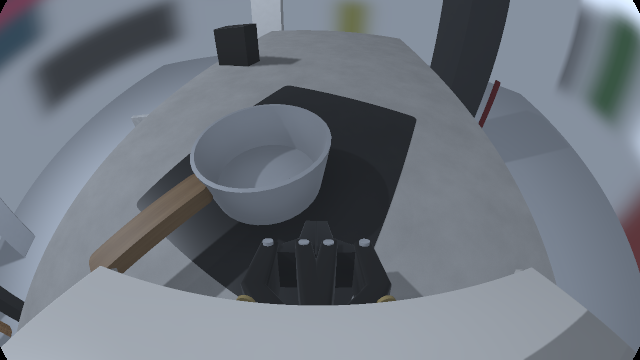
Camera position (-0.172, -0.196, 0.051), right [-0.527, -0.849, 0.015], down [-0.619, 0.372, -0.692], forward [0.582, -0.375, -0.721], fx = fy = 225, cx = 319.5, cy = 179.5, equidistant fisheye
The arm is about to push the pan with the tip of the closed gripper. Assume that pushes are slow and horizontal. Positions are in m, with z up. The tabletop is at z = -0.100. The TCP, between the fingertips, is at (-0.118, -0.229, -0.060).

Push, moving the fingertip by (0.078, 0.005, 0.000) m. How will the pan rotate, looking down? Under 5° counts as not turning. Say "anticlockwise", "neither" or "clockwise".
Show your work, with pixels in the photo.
The push goes from (316, 235) to (258, 161).
In the photo, it goes mostly up.
The center of mass is at (256, 169). Projected to the push's height, it's at (251, 151).
The push's line passes through the center of mass.
Pushing up, through the center of mass, slides it with almost no turn.
Answer: neither

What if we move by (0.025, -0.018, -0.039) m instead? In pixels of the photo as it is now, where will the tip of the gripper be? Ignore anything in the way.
(319, 225)

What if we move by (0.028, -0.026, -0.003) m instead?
(327, 189)
